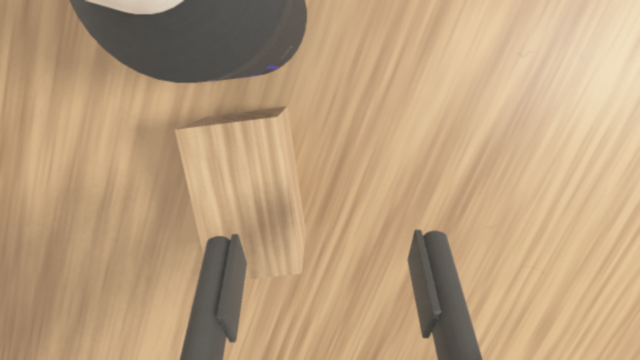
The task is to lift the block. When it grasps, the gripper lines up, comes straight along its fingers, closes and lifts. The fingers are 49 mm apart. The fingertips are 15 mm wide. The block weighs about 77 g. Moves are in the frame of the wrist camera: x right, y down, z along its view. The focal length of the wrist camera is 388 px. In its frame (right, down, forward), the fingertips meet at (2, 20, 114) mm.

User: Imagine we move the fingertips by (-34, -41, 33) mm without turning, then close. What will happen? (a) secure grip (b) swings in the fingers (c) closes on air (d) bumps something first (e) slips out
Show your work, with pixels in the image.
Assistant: Open fingertips: (169, 125) and (298, 121)
Their height above the table: 51 mm
Way in: clear.
Between the pads: nothing. They close 2 mm short of it.
Answer: c

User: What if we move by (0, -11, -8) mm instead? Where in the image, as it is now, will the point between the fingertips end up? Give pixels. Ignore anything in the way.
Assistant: (327, 212)

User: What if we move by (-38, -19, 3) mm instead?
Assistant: (200, 182)
